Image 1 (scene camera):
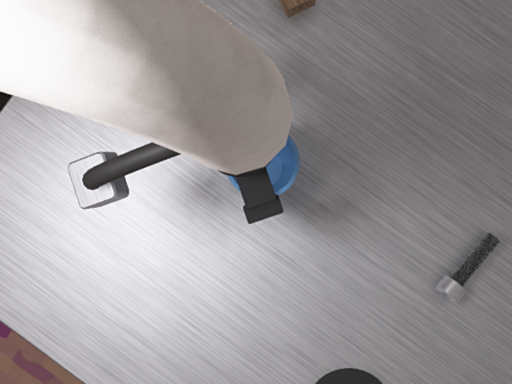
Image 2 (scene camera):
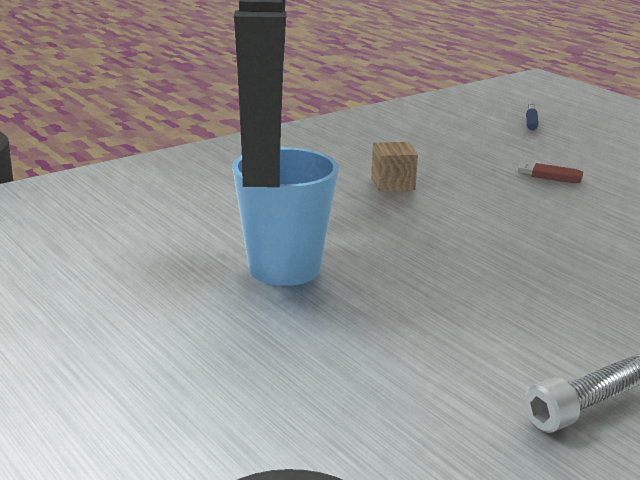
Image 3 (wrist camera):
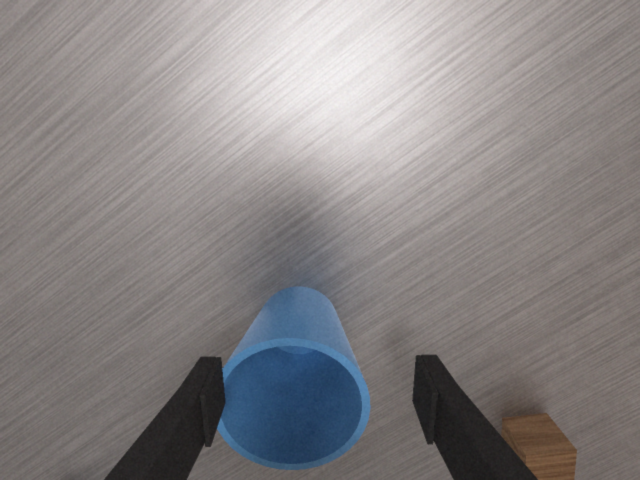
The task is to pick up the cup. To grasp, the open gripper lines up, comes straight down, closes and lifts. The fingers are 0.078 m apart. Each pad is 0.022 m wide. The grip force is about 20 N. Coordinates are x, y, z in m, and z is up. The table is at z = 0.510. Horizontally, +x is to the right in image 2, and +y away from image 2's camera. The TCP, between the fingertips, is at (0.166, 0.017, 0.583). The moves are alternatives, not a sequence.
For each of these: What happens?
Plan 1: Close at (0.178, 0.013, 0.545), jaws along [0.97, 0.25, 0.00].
It's held firmly, and lifts cleanly.
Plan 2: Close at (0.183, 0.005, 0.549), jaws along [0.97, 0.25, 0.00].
It's held firmly, and lifts cleanly.
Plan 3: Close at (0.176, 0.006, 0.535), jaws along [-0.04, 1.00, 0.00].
It's held firmly, and lifts cleanly.
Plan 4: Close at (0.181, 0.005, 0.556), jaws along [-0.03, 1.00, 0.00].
It's held firmly, and lifts cleanly.
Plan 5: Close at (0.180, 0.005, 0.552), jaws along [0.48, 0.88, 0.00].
It's held firmly, and lifts cleanly.
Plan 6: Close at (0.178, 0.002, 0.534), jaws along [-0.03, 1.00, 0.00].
It's held firmly, and lifts cleanly.
